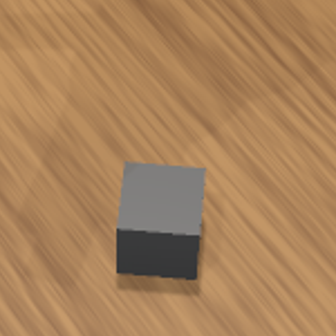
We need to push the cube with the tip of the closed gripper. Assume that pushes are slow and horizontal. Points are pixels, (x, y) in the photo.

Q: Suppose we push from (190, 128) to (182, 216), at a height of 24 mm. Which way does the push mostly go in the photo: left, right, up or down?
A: down

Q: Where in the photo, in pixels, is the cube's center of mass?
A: (160, 221)

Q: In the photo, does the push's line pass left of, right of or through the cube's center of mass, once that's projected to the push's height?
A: Right of it

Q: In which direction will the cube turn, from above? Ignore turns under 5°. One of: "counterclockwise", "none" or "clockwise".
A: clockwise
